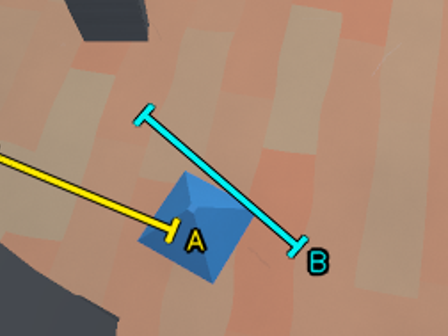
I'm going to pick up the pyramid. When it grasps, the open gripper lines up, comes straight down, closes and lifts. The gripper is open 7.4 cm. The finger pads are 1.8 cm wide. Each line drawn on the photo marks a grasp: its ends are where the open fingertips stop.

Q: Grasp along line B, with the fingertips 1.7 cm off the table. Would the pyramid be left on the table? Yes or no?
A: Yes
